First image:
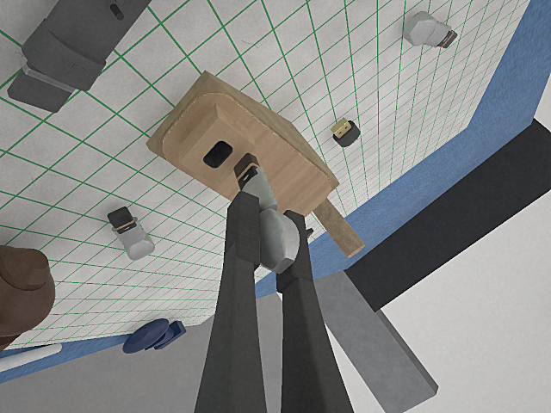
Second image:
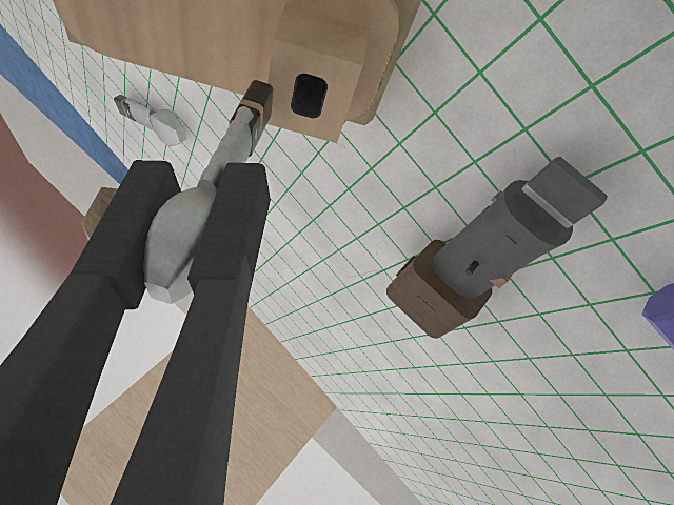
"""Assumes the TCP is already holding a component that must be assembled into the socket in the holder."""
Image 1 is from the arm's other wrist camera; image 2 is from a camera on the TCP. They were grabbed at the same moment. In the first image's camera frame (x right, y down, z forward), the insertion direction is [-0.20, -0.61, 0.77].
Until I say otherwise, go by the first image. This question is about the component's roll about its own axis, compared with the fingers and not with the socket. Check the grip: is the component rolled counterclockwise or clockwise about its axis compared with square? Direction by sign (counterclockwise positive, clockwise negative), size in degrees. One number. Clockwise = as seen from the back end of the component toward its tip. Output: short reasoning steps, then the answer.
Across its tip, its midline runs from (237, 171) to (252, 154)
Square in the fingers, that would run from (239, 172) to (250, 153)
So it's rolled about 12° clockwise
Final answer: -12

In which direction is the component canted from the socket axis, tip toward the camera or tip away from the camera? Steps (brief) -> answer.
Tip at (244, 163)
50 mm back along its center line: (278, 252)
If it were straight, that would be at (266, 246)
The difference has a component of 9.6 px away from the camera
At about 2.21 px/mm, that's 9.6 / 2.21 = 4.3 mm
Its back end leans asin(4.3 / 50) = 5° that way, so its tip points toward the camera
Final answer: toward

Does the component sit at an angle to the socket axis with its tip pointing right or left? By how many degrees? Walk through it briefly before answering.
Tip at (244, 163)
50 mm back along its center line: (278, 252)
If it were straight, that would be at (266, 246)
The difference has a component of 10.2 px right
At about 3.17 px/mm, that's 10.2 / 3.17 = 3.2 mm
Its back end leans asin(3.2 / 50) = 4° that way, so its tip points left
Final answer: left, 4°

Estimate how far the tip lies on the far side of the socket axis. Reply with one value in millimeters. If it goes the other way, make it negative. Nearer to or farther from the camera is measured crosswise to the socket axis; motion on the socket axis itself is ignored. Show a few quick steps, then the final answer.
The first image: tip at (244, 163), socket at (218, 154)
The second image: tip at (262, 98), socket at (308, 96)
Let g be the gap along the axis, d the offset away from the first image's camera, and s the offset to the right in the first image
s ≈ 9.9 mm
In the first image it looks 4.9 mm out along the axis: 0.5 g + 0.86 d - 0.06 s = 4.9
In the second image it looks 3.6 mm out along the axis: 0.66 g - 0.46 d + 0.6 s = 3.6
Solving: g = 0.6 mm, d = 6.0 mm
Final answer: +6.0

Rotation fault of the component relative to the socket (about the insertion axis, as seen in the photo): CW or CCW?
CCW

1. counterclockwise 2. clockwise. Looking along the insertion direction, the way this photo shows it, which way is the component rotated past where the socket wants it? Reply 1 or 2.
1
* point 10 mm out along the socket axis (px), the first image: (220, 167)
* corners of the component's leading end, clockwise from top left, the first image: (247, 151), (256, 157), (241, 173), (232, 168)
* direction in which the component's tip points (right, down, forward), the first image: [-0.27, -0.66, 0.71]
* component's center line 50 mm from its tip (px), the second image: (172, 268)
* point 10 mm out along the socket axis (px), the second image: (300, 125)
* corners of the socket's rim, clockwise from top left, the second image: (298, 72), (327, 81), (317, 118), (291, 111)
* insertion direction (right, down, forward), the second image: [0.15, -0.85, 0.51]
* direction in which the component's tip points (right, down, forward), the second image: [0.25, -0.81, 0.53]
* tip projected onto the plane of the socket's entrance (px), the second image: (262, 96)
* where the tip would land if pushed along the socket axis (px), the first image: (244, 162)
